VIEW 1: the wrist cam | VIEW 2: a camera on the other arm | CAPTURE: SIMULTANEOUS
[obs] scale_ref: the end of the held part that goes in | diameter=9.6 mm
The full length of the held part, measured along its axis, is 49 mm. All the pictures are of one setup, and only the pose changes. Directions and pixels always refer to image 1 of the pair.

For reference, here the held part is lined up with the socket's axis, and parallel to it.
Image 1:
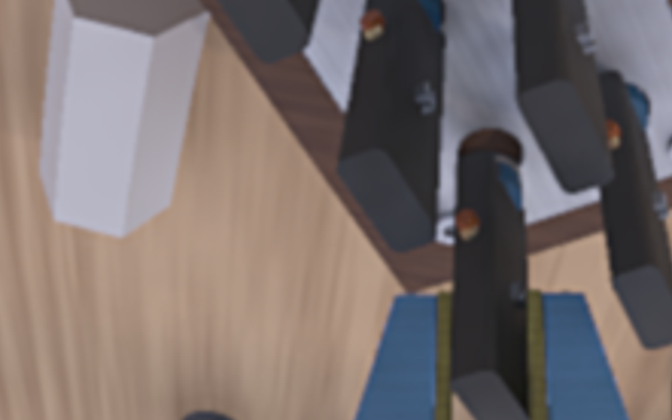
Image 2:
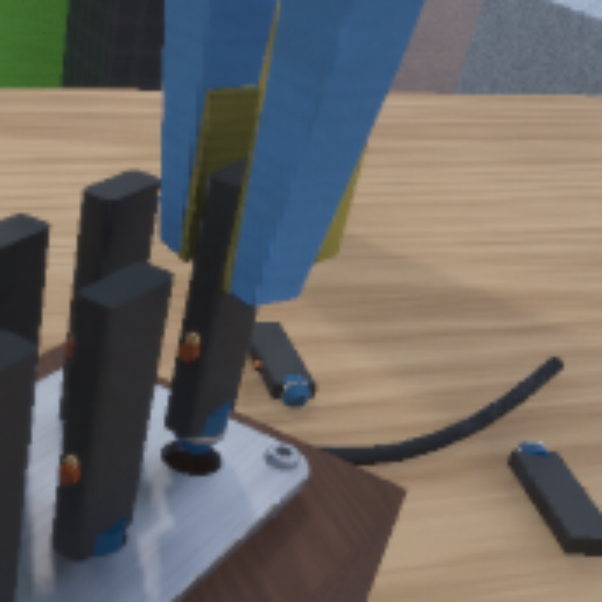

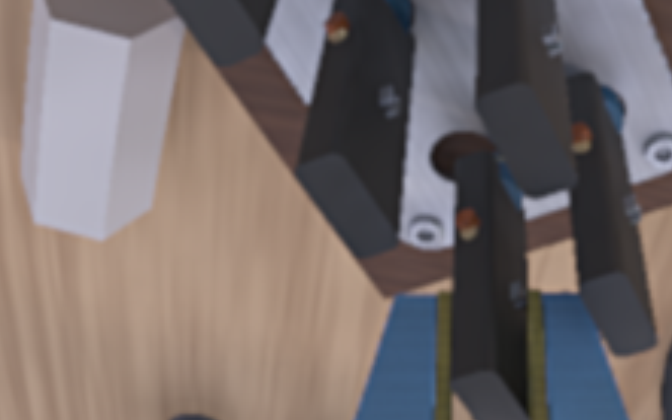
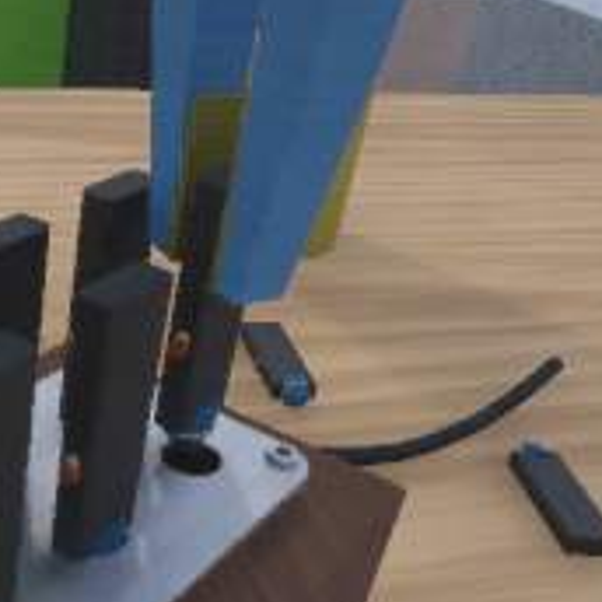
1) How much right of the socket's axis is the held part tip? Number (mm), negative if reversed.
+4.2
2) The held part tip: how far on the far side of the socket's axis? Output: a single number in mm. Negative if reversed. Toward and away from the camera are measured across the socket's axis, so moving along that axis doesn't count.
+1.0
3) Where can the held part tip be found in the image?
(490, 163)

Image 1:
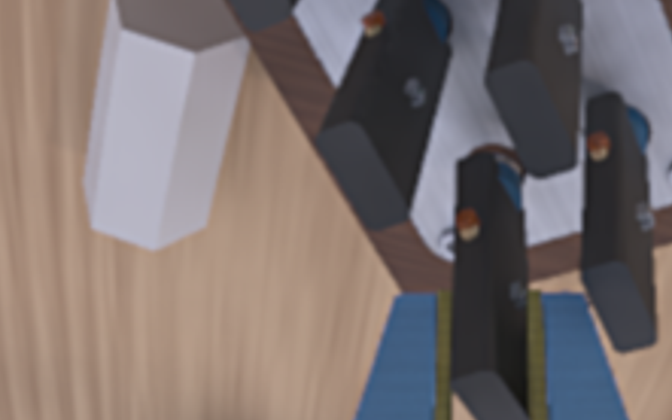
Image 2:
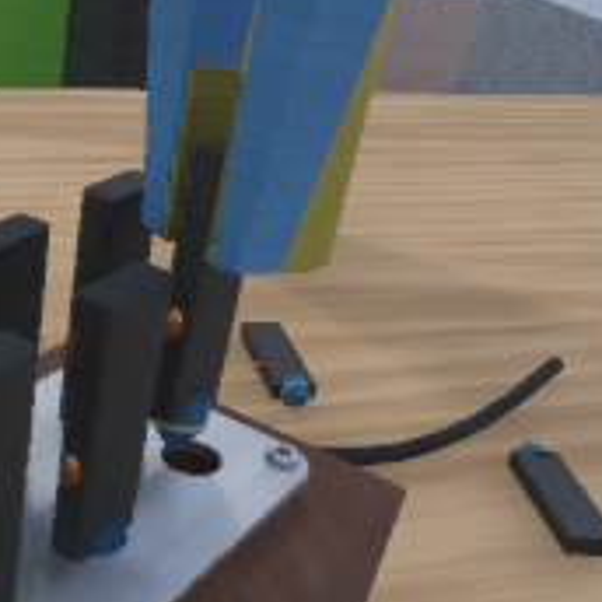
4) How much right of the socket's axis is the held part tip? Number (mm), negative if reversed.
-0.8
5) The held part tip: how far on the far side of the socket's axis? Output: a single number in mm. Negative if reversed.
-4.6
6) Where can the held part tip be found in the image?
(490, 163)

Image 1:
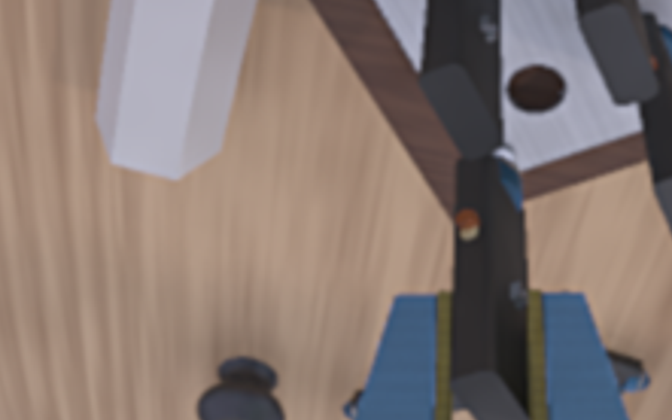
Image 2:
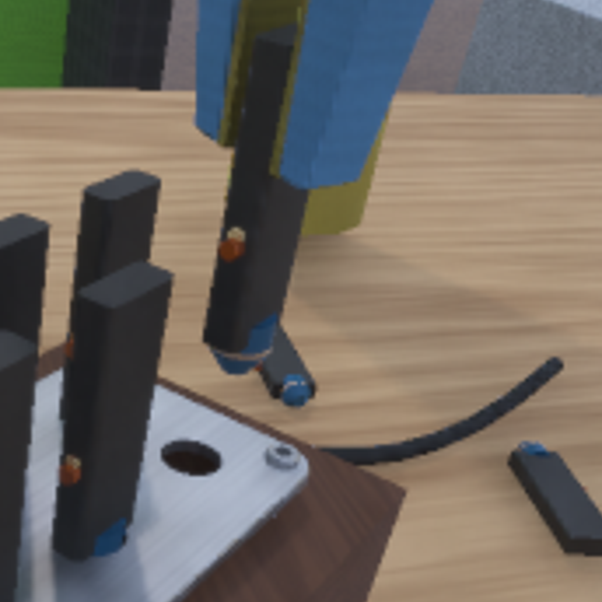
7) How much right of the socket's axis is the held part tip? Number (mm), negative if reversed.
-8.0
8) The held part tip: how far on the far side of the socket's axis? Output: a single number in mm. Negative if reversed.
-2.4
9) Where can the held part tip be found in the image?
(490, 163)

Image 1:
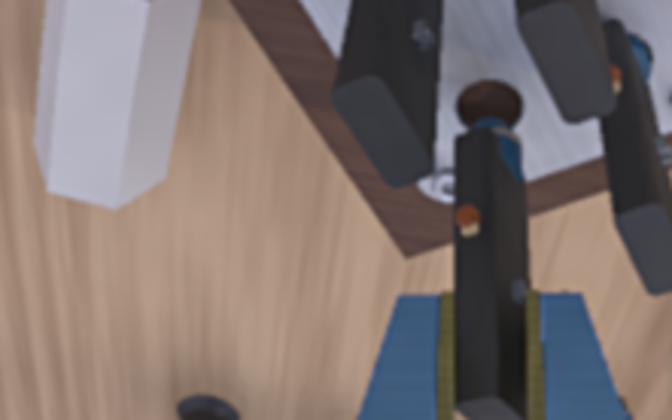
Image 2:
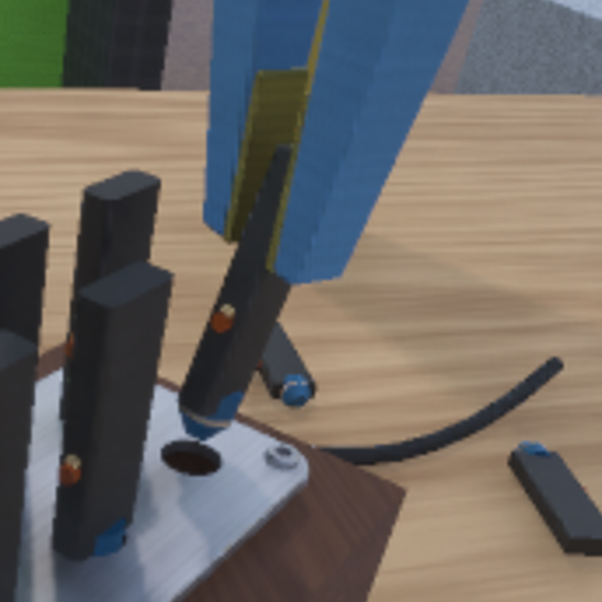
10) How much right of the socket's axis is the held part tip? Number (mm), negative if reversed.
0.0
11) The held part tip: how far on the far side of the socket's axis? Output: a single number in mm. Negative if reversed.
0.0
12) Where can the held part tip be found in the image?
(489, 126)
